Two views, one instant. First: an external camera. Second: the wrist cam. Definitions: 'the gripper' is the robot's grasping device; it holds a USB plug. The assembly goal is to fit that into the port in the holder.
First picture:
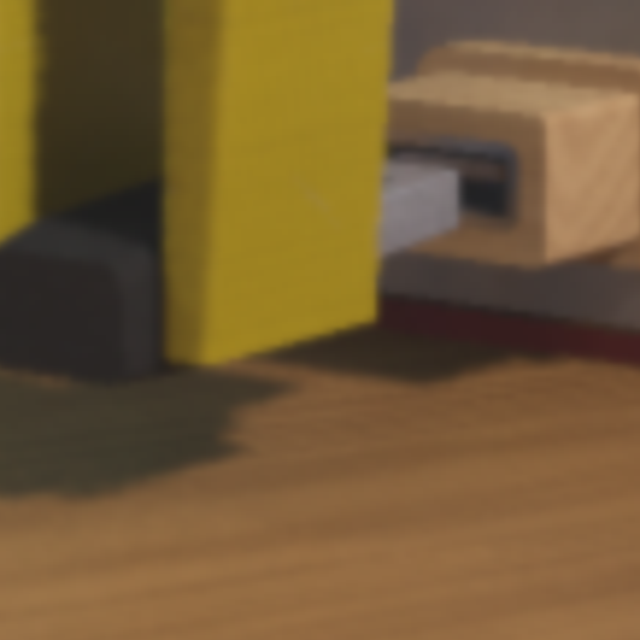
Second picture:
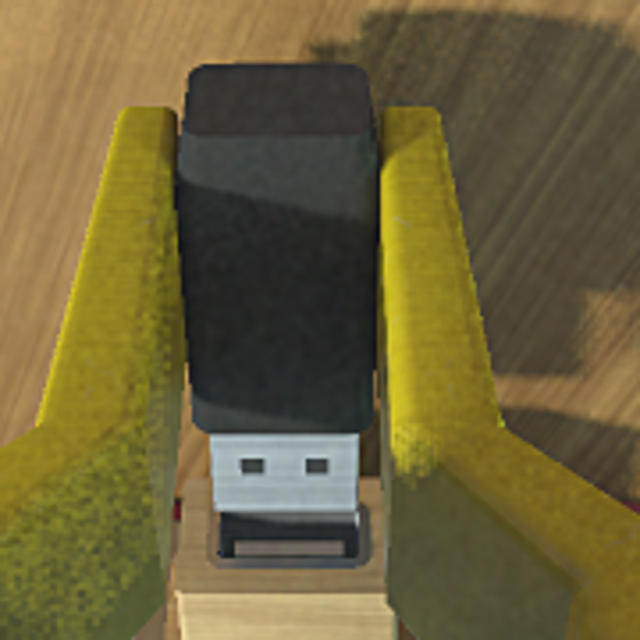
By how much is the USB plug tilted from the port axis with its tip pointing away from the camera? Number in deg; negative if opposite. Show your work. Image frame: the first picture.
If it were straight, the USB plug would be seen about 36° from end-on
It's seen about 38° from end-on
Its back end leans 38 - 36 = 2° farther from the camera, so its tip points closer to the camera
Answer: -2
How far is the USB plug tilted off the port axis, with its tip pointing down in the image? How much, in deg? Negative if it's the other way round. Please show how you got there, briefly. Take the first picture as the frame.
Tip at (393, 190)
30 mm back along its center line: (147, 281)
If it were straight, that would be at (145, 250)
The difference has a component of 30.4 px down in the image
At about 14.3 px/mm, that's 30.4 / 14.3 = 2.1 mm
Its back end leans asin(2.1 / 30) = 4° that way, so its tip points up in the image
Answer: -4
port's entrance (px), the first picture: (441, 179)
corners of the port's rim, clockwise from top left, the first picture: (375, 140), (508, 156), (508, 219), (375, 202)
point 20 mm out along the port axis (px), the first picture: (284, 217)
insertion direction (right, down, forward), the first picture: [0.54, -0.14, 0.83]
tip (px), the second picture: (286, 490)
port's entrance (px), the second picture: (289, 534)
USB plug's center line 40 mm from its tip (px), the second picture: (276, 107)
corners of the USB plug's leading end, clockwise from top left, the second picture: (217, 470), (357, 469), (358, 512), (214, 512)
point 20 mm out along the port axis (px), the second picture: (285, 387)
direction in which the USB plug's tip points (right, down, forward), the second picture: [0.00, 0.80, 0.60]
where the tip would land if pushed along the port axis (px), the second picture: (287, 534)
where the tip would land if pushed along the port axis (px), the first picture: (442, 178)
